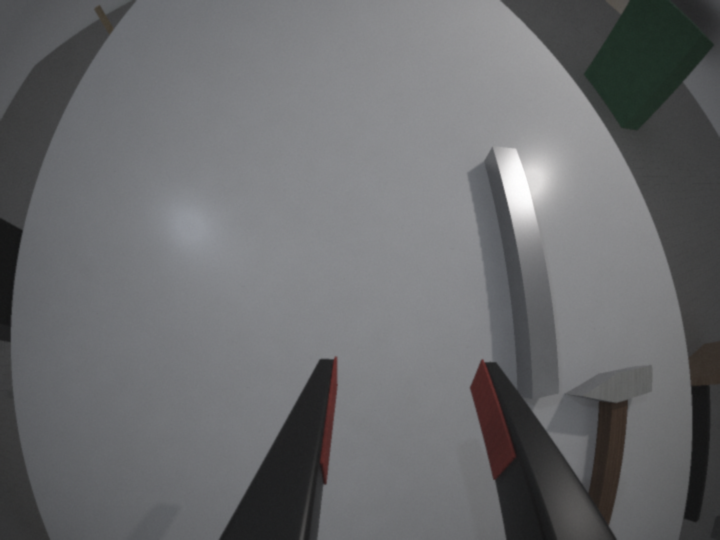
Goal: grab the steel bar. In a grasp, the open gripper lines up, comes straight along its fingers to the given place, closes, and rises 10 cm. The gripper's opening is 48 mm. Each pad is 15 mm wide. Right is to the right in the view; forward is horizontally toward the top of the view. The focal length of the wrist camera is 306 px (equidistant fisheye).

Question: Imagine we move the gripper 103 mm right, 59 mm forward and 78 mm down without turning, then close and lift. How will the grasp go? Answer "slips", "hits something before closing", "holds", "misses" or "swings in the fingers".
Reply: holds
